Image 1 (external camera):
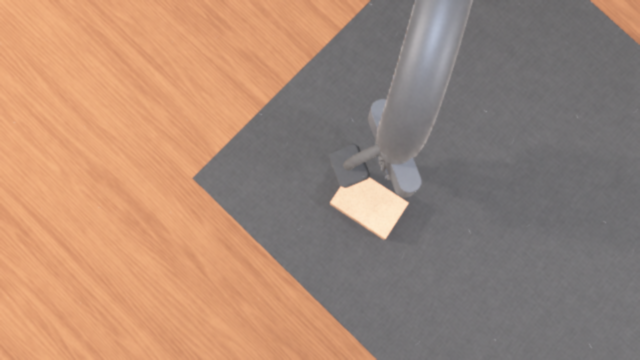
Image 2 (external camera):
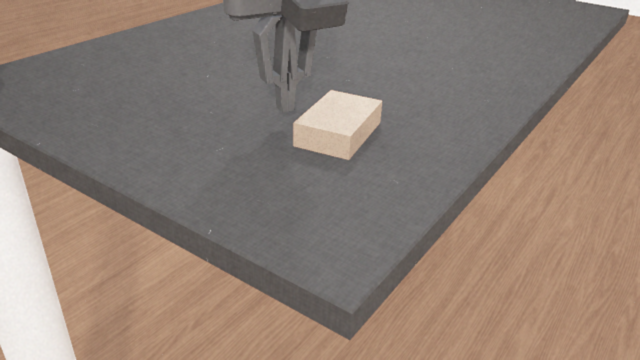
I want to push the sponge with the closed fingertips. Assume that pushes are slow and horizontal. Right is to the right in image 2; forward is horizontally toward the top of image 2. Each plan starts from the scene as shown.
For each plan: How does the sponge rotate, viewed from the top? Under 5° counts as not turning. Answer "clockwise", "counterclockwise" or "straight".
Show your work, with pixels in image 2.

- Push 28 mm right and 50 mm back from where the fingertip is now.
Center of mass: (339, 122)
Path: (285, 108) to (310, 130)
Looking along the push, its line passes 44 mm right of the center of mass.
Pushing on the right turns it counterclockwise.
Answer: counterclockwise

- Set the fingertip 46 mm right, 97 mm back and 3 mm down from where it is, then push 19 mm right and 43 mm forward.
Center of mass: (339, 122)
Path: (328, 156) to (347, 136)
Looking along the push, its line passes 23 mm right of the center of mass.
Pushing on the right turns it counterclockwise.
Answer: counterclockwise

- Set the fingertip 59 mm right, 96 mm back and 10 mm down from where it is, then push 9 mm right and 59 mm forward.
Center of mass: (339, 122)
Path: (342, 163) to (349, 134)
Looking along the push, its line passes 13 mm right of the center of mass.
Pushing on the right turns it counterclockwise.
Answer: counterclockwise

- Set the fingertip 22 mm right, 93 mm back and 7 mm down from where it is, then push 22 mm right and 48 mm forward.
Center of mass: (339, 122)
Path: (303, 157) to (326, 134)
Looking along the push, its line passes 1 mm left of the center of mass.
That leaves almost no lever to turn it.
Answer: straight

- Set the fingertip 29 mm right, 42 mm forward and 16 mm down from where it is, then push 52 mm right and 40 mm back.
Center of mass: (339, 122)
Path: (312, 106) to (358, 123)
Looking along the push, its line passes 27 mm left of the center of mass.
Pushing on the left turns it clockwise.
Answer: clockwise
